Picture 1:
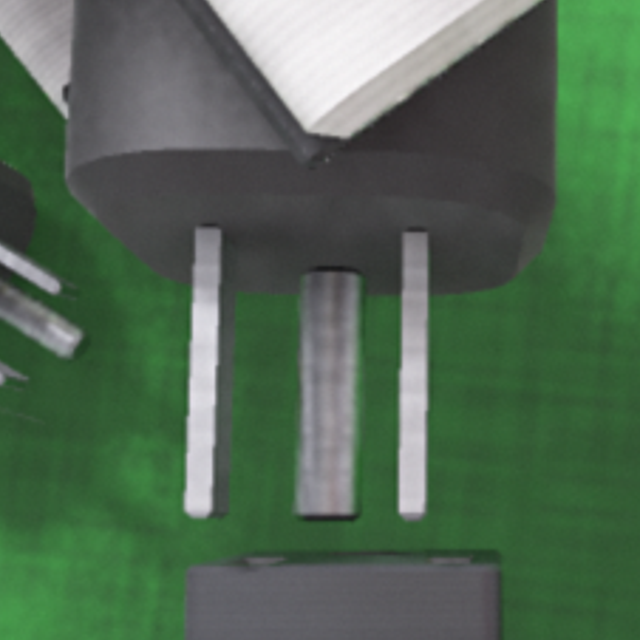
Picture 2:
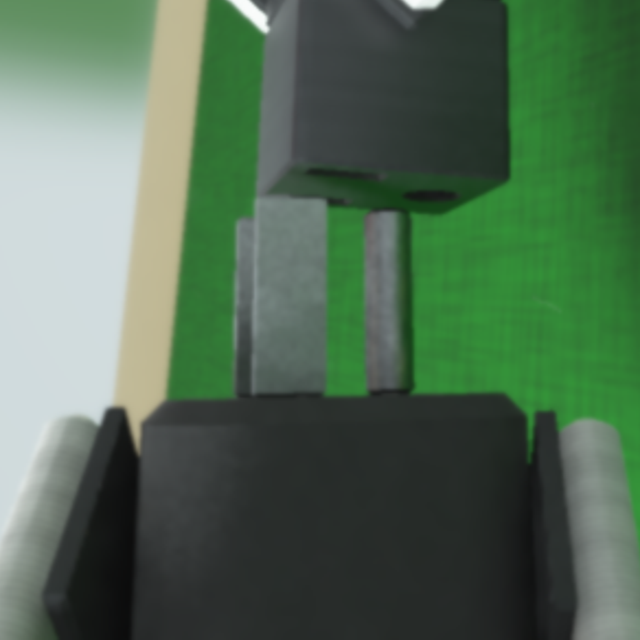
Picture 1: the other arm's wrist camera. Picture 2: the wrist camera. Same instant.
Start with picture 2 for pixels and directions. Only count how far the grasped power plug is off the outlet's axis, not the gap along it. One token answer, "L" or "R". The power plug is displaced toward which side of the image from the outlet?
L
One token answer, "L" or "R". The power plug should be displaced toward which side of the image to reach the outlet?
R
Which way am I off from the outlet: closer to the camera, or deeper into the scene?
Closer to the camera.
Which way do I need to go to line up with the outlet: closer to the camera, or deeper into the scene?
Deeper into the scene.
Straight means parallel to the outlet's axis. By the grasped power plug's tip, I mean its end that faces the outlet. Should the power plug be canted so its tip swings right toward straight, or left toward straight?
Right
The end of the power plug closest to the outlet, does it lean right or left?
It leans left.
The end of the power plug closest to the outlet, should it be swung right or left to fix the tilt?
It should be swung right.
